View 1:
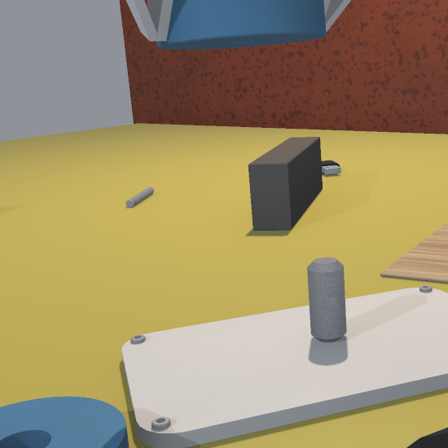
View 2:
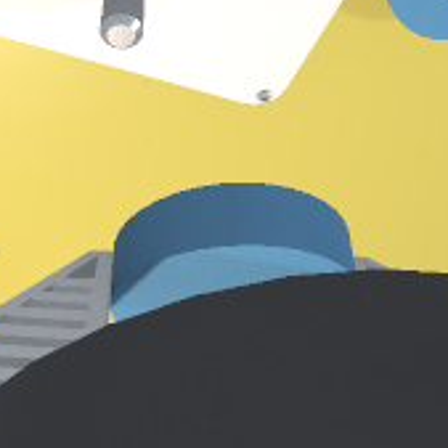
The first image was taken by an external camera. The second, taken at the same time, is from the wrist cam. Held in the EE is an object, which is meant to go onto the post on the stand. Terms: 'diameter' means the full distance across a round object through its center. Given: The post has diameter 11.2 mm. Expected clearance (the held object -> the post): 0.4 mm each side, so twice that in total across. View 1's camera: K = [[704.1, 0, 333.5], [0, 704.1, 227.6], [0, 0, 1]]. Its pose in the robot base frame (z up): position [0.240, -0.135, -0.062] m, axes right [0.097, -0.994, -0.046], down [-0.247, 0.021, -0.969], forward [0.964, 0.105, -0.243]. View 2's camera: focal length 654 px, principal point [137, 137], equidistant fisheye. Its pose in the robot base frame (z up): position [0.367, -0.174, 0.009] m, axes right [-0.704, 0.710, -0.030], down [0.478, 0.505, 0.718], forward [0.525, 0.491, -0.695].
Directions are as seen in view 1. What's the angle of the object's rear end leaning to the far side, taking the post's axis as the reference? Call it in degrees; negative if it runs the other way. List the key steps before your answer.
If it were straight, the object would be seen about 91° from end-on
It's seen about 94° from end-on
Its rear end leans 94 - 91 = 3° to the far side, so its leading end points to the near side
Final answer: 3
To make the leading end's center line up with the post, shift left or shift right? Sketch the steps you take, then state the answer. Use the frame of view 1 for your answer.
Leading end at [243, 42], post at [325, 260]
Gap along the axis ≈ 64.8 mm
Pushed straight on, it lands at [260, 278]
Its miss has a component of 65.1 px left
Scale that way ≈ 3.41 px/mm
Offset = 65.1 / 3.41 = 19.1 mm
Final answer: right
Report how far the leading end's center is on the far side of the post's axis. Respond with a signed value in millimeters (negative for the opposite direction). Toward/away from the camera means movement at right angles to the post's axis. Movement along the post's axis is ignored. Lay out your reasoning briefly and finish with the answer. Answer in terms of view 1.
View 1: leading end at [243, 42], post at [325, 260]
View 2: leading end at [232, 252], post at [121, 36]
Let g be the gap along the axis, d the offset away from view 1's camera, and s the offset to the right in view 1
s ≈ -19.1 mm
In view 1 it looks 57.9 mm out along the axis: 0.96 g + 0.29 d + 0.01 s = 57.9
In view 2 it looks 37.3 mm out along the axis: 0.6 g + 0.69 d - 0.4 s = 37.3
Solving: g = 64.5 mm, d = -13.1 mm
Final answer: -13.1
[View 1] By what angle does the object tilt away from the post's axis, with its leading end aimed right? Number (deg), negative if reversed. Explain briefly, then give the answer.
Leading end at [243, 42]
10 mm back along its center line: [239, 2]
If it were straight, that would be at [240, 2]
The difference has a component of 1.1 px left
At about 3.9 px/mm, that's 1.1 / 3.9 = 0.3 mm
Its rear end leans asin(0.3 / 10) = 2° that way, so its leading end points right
Final answer: 2
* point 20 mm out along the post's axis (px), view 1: [321, 196]
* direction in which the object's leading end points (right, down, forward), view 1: [0.08, 0.98, 0.20]
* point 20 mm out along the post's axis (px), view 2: [116, 88]
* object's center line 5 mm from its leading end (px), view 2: [233, 276]
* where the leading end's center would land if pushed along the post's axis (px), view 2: [214, 37]
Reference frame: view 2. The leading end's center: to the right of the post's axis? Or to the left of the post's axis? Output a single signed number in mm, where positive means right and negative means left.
23.6
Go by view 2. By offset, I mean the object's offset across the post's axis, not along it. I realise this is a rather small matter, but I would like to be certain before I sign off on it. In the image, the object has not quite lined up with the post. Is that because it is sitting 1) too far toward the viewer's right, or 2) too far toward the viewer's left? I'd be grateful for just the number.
1
